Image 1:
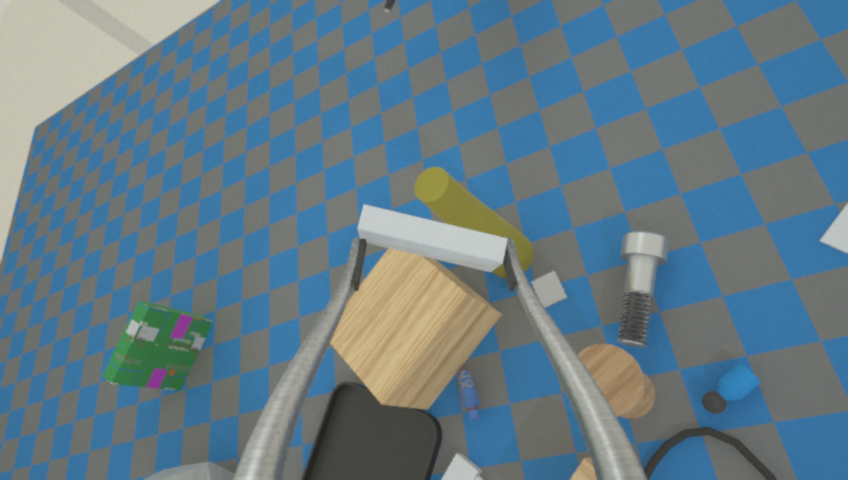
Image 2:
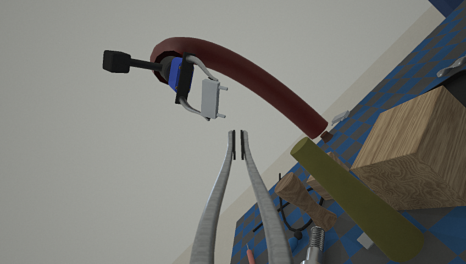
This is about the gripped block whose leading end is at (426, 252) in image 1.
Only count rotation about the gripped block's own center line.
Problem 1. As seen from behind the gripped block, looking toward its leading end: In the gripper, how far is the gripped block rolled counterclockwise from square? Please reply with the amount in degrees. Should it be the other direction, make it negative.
-12.8
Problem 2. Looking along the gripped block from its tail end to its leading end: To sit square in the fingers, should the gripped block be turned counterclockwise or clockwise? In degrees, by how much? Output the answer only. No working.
counterclockwise, 12.8 degrees
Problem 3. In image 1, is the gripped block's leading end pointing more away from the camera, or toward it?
away
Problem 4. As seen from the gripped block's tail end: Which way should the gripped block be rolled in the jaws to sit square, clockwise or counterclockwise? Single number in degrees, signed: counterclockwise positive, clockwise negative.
12.8
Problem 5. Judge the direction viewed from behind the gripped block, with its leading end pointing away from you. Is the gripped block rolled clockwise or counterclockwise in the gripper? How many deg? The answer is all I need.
clockwise, 12.8 degrees
